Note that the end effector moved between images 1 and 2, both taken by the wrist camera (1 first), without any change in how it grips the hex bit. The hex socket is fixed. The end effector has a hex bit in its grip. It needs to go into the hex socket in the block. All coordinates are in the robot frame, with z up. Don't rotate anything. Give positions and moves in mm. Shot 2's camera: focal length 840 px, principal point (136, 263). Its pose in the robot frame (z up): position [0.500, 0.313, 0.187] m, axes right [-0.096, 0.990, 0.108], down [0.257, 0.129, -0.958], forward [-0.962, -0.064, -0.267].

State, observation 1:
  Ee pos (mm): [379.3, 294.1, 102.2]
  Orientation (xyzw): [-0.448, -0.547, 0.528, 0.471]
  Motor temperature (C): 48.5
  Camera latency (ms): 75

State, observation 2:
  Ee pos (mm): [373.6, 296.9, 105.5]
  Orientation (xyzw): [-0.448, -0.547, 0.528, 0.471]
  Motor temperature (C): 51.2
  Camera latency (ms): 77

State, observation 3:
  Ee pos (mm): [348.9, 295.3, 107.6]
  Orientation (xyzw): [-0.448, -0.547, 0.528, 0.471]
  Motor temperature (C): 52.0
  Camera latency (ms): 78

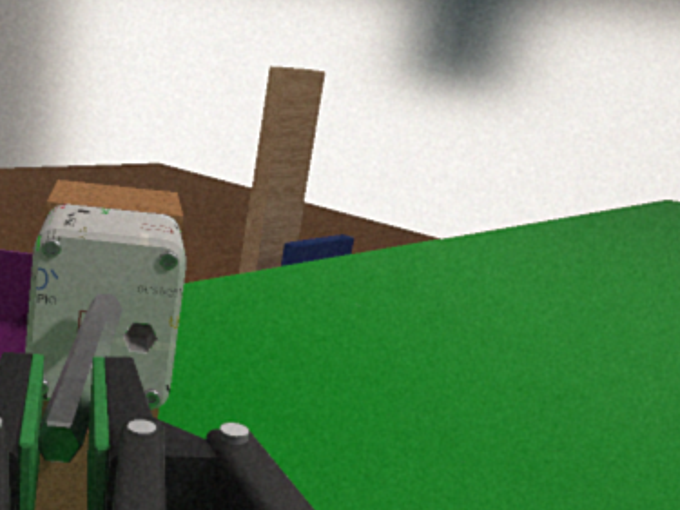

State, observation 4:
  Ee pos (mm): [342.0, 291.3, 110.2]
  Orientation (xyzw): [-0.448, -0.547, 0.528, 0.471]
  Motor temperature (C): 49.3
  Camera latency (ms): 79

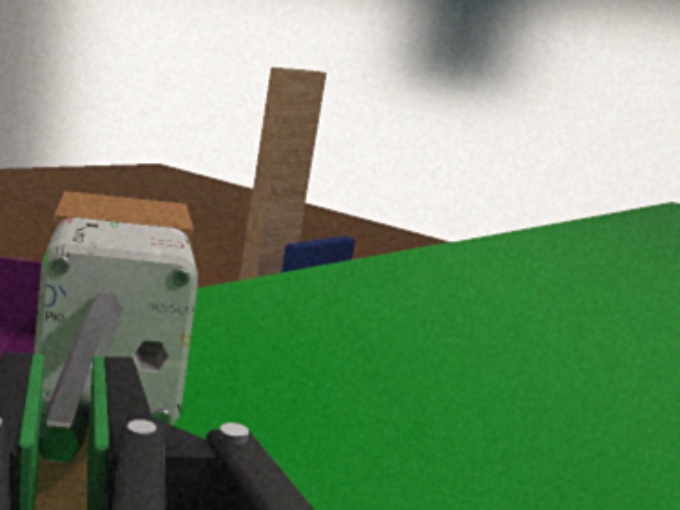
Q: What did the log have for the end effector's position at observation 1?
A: [379.3, 294.1, 102.2]
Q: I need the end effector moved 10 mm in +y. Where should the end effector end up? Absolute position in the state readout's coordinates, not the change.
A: [342.0, 301.3, 110.2]
